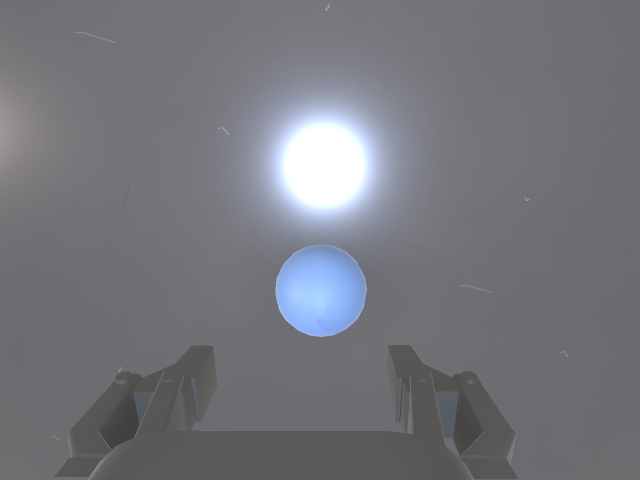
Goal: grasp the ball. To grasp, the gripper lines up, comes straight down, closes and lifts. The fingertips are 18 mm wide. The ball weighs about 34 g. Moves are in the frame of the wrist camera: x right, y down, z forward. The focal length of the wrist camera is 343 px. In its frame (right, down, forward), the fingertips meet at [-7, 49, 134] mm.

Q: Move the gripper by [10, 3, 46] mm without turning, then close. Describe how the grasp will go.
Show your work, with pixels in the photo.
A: Open fingertips: [260, 338] and [387, 338]
Their height above the table: 32 mm
Way in: clear.
The fingers overlap it by 10 mm from their tips.
They meet a corner or a slope.
That's too steep for friction to hold.
Answer: It slips out as the fingers close.
